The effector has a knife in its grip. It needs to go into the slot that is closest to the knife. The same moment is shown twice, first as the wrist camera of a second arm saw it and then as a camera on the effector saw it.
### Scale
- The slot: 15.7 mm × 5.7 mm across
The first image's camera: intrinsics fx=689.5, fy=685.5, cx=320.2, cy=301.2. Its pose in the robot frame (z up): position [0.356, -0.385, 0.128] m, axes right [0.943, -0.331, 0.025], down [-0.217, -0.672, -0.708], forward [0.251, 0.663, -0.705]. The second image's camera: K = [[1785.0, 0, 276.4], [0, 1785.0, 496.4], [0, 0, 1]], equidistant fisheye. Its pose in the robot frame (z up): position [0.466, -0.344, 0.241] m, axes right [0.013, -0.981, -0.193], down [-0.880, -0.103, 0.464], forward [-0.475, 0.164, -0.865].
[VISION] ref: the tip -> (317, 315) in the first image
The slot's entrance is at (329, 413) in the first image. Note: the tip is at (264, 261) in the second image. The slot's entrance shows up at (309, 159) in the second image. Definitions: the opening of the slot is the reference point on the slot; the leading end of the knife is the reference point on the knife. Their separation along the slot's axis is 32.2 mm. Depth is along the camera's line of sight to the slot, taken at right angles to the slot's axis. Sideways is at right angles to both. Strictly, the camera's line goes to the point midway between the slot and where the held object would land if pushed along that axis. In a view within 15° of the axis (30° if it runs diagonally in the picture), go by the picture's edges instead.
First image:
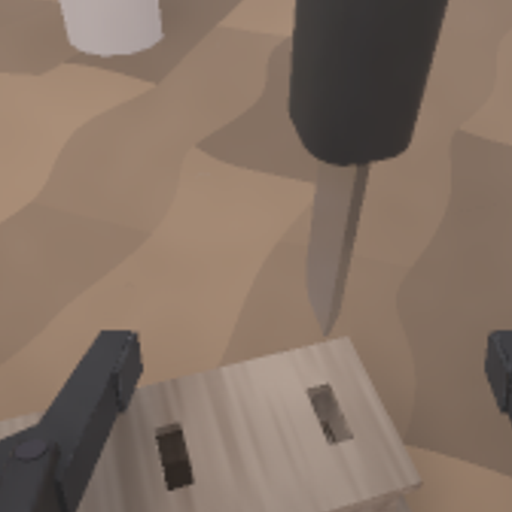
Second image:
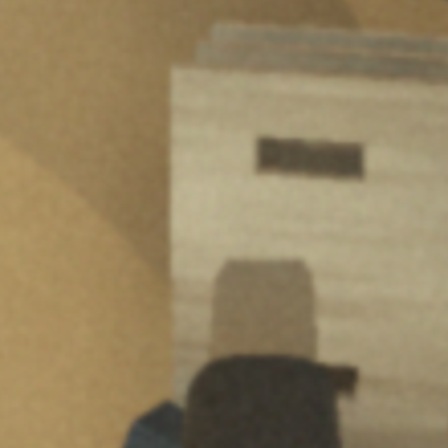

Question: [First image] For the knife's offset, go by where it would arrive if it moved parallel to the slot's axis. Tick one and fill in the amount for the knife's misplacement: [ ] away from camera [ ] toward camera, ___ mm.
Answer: Toward camera, 1.5 mm

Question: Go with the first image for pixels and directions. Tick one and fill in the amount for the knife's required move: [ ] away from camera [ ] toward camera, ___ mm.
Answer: Away from camera, 1.5 mm

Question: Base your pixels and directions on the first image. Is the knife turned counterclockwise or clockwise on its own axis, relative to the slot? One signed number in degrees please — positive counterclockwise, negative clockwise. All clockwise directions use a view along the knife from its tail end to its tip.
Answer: 1

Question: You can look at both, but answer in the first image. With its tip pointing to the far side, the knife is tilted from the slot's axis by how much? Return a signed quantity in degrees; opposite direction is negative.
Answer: 10

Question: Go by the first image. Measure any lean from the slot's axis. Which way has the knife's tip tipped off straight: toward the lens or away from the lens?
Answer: Away from the lens, by 10°.

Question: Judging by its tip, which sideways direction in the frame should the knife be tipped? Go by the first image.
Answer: Right

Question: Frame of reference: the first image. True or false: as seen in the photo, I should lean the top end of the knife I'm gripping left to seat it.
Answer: True
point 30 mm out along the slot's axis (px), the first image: (334, 318)
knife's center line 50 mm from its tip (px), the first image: (353, 94)
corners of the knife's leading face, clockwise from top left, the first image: (307, 295), (312, 294), (328, 335), (323, 336)
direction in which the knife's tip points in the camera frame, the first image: [-0.09, 0.57, 0.82]
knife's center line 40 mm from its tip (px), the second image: (262, 397)
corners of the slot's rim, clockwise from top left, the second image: (254, 136), (365, 144), (364, 182), (254, 174)
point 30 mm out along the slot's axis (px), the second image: (266, 229)
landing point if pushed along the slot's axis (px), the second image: (310, 182)
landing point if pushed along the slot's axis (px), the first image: (314, 417)

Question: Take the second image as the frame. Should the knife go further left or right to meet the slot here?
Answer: left

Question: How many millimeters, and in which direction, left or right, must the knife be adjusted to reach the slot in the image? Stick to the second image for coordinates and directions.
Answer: 1.8 mm, left
